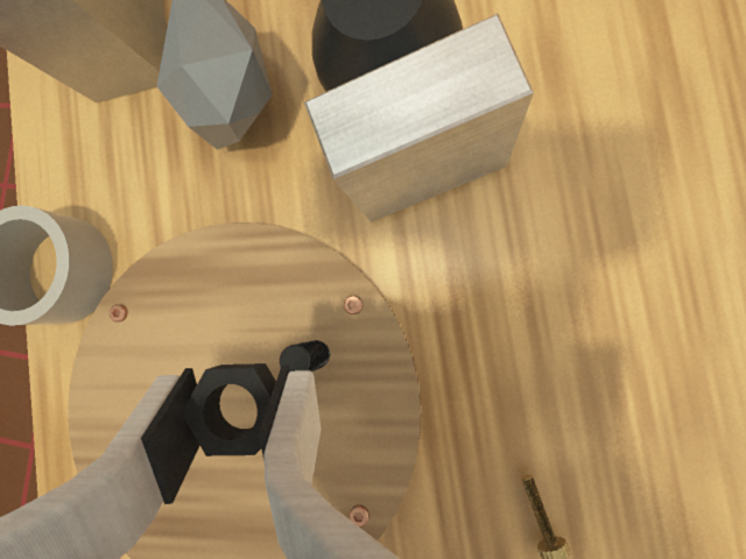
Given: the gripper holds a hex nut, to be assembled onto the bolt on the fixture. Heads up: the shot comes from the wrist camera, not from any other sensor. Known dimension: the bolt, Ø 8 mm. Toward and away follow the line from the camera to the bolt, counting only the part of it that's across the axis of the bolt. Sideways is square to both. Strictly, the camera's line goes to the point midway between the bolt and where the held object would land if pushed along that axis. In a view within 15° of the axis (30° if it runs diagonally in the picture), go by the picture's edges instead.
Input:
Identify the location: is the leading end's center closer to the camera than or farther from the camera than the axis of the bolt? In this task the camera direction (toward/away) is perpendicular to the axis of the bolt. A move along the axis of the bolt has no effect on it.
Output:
Closer
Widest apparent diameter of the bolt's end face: 32 px
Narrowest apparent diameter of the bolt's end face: 31 px
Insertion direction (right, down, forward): [0.17, 0.07, 0.98]
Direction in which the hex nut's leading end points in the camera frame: [0.05, 0.07, 1.00]
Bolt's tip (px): (294, 361)
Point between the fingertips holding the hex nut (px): (244, 396)

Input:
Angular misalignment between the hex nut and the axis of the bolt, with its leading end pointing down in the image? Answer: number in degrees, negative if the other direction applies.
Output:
-3
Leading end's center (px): (244, 403)

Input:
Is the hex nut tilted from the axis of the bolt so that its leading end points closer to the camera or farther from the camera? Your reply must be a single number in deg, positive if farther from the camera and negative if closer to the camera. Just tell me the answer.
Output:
6

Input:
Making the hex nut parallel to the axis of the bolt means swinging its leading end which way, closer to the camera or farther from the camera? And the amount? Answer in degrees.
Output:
Closer, 6°
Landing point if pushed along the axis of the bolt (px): (308, 375)
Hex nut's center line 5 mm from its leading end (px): (234, 409)
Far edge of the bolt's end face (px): (279, 366)
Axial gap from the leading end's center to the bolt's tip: 34.3 mm
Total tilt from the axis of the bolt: 7°
